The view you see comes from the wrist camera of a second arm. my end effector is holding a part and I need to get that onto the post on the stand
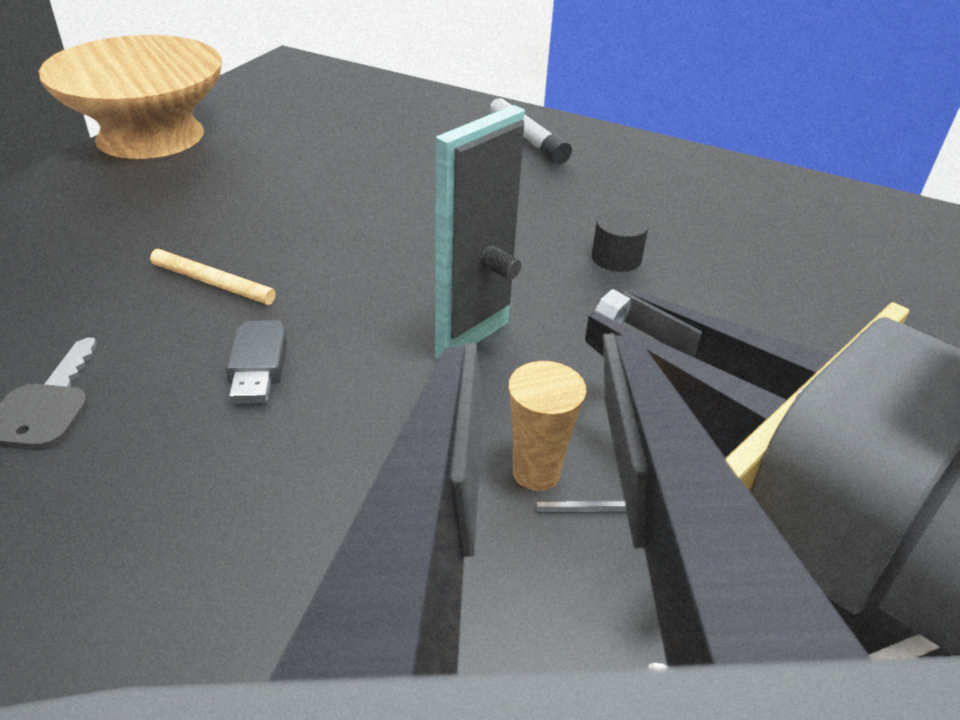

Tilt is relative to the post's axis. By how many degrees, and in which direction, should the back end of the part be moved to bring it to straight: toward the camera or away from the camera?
8°, toward the camera

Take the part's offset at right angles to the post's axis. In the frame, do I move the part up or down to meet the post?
down

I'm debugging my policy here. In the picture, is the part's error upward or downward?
Upward

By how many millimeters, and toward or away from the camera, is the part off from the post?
2.4 mm away from the camera.

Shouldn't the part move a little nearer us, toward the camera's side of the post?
Yes

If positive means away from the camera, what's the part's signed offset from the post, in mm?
+2.4 mm
